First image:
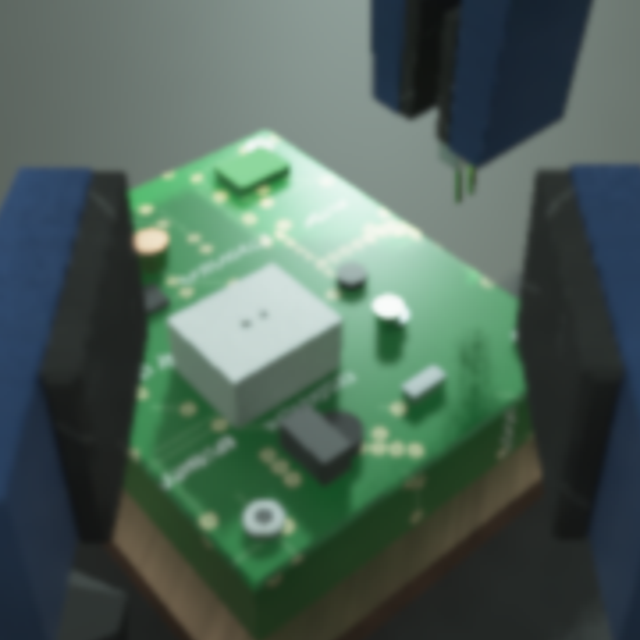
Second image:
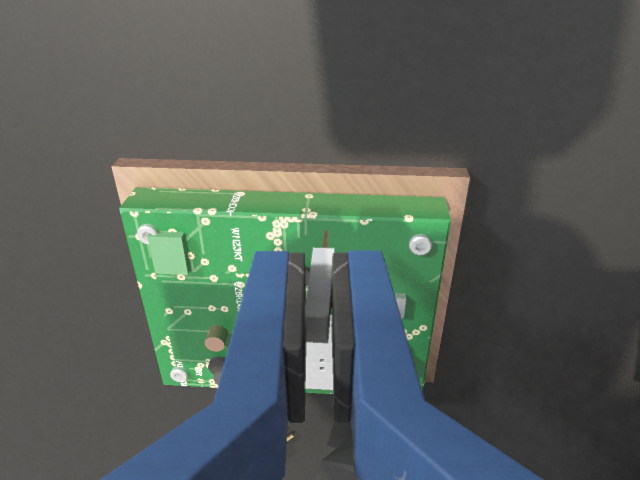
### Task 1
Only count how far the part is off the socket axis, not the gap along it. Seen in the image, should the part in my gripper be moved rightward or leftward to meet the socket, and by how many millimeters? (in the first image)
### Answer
Leftward, 26.5 mm
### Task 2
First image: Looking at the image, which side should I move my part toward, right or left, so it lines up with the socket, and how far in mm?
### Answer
Left, 26.5 mm
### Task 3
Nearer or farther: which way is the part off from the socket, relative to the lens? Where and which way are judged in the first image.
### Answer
Farther
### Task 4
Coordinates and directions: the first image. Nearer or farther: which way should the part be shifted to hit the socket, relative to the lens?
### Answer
Nearer
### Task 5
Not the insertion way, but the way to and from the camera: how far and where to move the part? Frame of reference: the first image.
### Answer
23.2 mm closer to the camera
